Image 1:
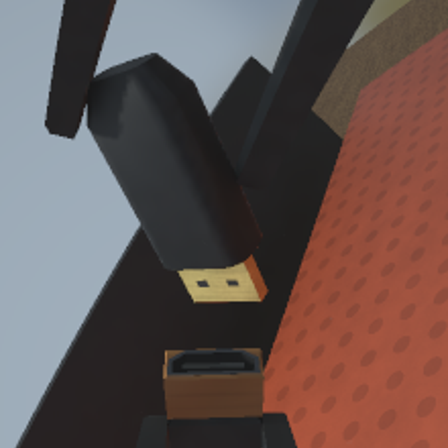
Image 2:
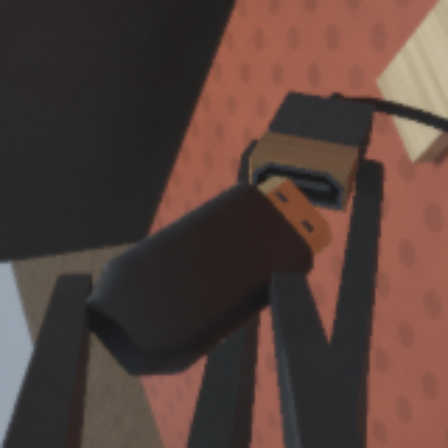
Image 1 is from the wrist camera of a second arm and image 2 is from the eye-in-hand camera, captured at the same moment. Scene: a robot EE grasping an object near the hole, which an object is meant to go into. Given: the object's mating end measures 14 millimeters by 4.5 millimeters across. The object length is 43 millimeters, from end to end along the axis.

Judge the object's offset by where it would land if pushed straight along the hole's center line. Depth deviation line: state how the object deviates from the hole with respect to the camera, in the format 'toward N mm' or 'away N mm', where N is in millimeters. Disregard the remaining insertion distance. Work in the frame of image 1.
away 3 mm
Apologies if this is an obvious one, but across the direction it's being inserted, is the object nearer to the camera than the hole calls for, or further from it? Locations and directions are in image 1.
further
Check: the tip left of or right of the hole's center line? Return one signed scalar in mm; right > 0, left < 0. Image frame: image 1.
4
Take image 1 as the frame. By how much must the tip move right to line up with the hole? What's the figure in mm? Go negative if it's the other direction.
-4
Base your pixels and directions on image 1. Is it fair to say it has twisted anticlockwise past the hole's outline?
No
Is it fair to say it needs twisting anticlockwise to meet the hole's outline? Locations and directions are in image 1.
Yes
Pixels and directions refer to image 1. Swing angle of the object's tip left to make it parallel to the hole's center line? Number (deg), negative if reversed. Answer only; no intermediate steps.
22
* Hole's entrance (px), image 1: (213, 362)
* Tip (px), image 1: (232, 294)
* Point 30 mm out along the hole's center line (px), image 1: (209, 211)
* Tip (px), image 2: (303, 208)
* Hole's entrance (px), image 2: (297, 184)
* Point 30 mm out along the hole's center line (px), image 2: (250, 283)
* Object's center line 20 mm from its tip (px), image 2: (225, 262)
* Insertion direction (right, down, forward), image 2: [0.31, -0.55, 0.78]
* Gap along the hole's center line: 12 mm
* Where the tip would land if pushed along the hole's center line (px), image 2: (319, 172)
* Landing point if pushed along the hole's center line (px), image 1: (232, 350)
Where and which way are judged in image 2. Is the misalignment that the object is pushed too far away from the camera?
No
